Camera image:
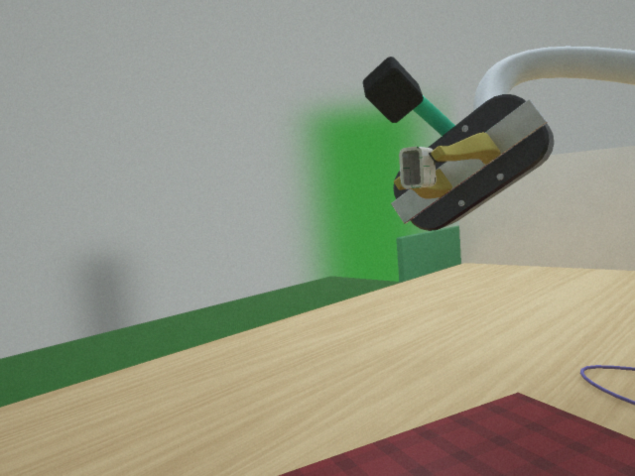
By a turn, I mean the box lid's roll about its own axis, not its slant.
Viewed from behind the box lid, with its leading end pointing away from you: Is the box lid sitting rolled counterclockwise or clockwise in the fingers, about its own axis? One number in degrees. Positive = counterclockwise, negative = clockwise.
31
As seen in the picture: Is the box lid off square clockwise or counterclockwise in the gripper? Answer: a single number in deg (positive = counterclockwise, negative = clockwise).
-31
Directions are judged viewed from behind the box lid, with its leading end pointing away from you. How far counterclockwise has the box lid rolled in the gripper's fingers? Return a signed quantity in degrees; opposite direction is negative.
31
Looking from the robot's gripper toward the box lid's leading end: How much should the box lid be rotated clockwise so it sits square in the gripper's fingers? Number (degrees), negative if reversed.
31
